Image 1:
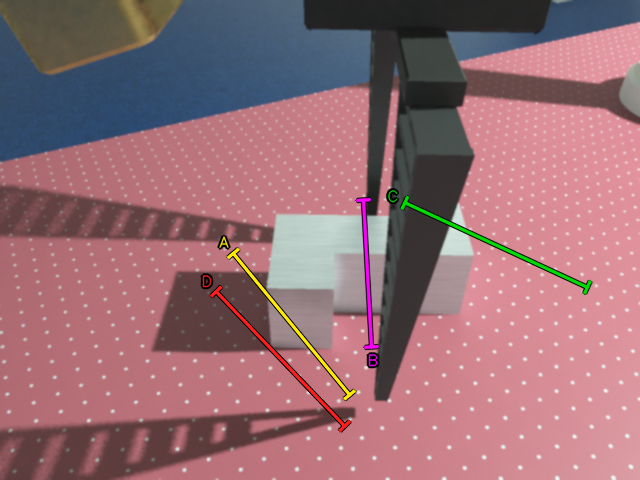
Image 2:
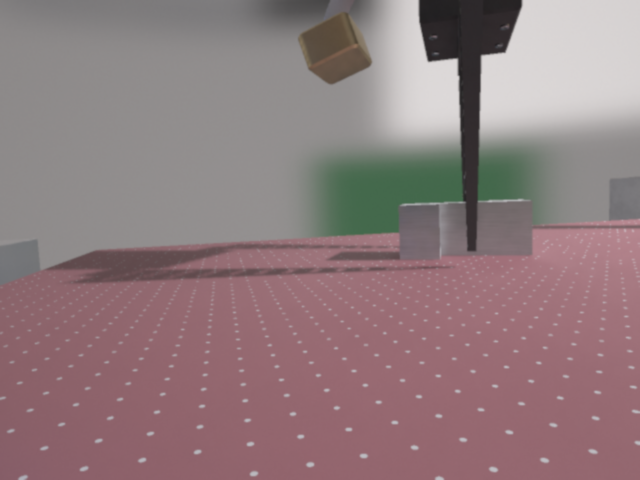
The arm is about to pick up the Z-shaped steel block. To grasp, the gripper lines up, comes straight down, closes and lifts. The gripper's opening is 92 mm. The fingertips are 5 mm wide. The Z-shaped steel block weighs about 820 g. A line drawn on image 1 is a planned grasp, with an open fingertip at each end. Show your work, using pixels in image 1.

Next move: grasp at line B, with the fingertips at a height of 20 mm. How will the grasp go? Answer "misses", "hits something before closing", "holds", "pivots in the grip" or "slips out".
Open fingertips: [371, 346] and [363, 200]
Way in: clear.
The fingers overlap it by 15 mm from their tips.
Width at the pads: 24 mm
Once gripped, the pads press on it head-on.
Weight: about 820 g
Center of mass: [368, 264], 1 mm horizontally from the middle of where it's gripped
The pads can hold that.
Answer: holds
